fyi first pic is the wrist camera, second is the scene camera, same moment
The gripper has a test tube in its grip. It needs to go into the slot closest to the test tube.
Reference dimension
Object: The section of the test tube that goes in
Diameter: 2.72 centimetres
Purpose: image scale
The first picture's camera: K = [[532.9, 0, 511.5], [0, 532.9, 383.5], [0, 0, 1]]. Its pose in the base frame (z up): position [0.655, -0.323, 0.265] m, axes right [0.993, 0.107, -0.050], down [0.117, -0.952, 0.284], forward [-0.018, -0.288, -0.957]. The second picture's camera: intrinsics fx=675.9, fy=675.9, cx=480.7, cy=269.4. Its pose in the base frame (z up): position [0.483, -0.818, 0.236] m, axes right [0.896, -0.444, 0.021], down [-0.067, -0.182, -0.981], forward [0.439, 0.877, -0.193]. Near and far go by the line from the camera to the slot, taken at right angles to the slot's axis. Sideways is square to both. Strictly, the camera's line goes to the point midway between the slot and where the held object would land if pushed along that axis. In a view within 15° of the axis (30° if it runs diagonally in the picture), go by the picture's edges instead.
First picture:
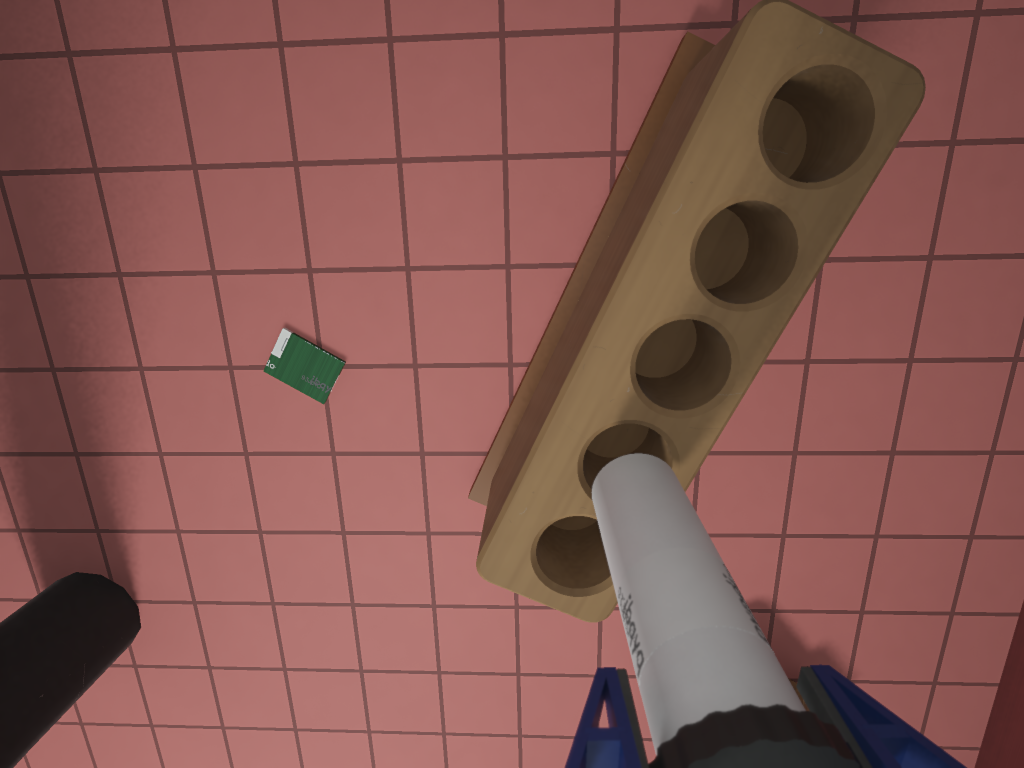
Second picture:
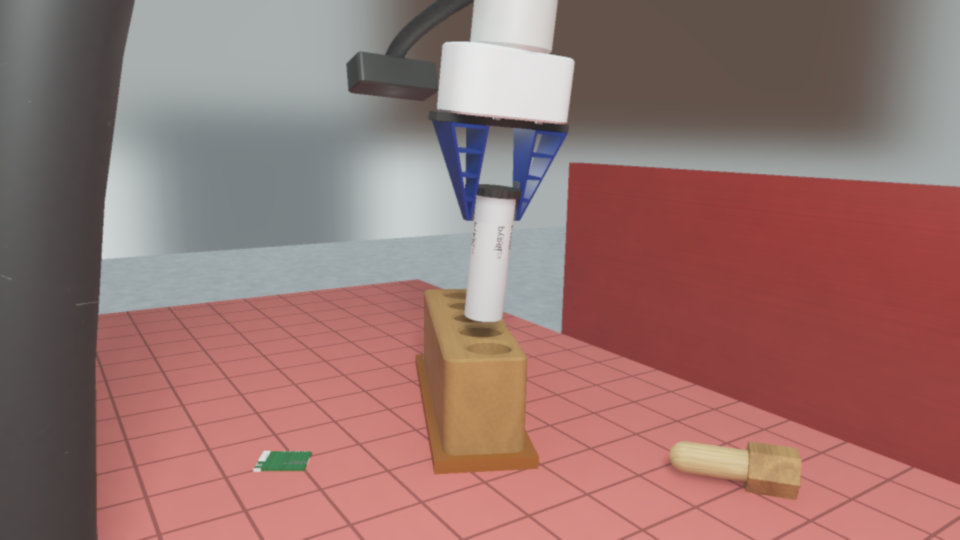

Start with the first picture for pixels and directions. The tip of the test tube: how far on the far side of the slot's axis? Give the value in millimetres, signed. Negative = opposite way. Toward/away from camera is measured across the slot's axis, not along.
3
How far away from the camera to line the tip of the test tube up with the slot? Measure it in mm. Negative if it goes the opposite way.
-3
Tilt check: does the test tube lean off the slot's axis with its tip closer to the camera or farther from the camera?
closer
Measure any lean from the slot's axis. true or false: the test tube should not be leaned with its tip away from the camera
false
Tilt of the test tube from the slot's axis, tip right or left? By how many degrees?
1.0 deg left
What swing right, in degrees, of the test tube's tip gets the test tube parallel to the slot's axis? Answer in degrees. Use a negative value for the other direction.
1.0
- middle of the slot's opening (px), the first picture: x=628, y=467
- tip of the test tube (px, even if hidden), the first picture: x=634, y=489
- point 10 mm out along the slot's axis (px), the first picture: x=633, y=481
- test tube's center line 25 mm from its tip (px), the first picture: x=653, y=539
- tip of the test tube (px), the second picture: x=483, y=316
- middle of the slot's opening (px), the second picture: x=480, y=330
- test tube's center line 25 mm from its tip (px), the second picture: x=486, y=283
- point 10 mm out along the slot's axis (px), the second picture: x=480, y=317
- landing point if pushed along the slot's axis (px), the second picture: x=482, y=331
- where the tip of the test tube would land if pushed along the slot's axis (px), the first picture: x=628, y=474
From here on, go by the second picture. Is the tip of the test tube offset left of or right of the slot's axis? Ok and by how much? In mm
2 mm right
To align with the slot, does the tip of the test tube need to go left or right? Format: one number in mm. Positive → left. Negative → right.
2
